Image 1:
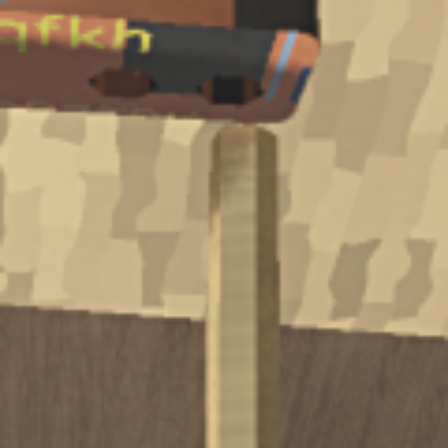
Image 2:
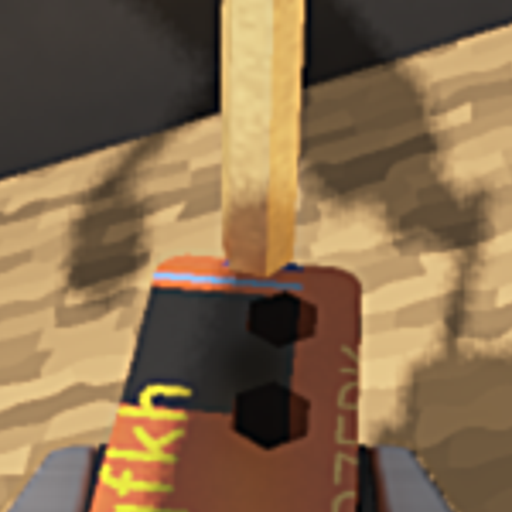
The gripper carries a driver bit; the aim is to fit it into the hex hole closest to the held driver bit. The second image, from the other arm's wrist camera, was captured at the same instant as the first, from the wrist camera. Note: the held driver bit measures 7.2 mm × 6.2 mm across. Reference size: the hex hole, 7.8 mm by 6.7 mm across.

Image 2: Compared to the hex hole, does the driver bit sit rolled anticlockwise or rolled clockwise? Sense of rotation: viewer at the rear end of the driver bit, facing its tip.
anticlockwise
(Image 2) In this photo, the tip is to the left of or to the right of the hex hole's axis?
left
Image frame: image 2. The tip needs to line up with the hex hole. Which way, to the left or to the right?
right
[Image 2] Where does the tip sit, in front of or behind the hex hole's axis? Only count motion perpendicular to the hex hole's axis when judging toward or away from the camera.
behind
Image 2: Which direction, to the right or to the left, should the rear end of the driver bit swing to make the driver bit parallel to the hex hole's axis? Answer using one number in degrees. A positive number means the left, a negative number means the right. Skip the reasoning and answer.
0
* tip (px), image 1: (243, 135)
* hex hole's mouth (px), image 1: (230, 91)
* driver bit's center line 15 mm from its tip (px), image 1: (243, 270)
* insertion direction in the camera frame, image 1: [-0.01, -0.88, 0.48]
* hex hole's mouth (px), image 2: (282, 318)
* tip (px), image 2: (257, 255)
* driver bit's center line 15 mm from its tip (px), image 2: (260, 124)
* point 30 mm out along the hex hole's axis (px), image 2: (291, 52)
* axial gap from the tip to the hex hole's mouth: 7 mm
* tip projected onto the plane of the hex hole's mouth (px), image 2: (256, 308)
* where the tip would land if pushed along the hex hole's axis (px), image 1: (243, 80)
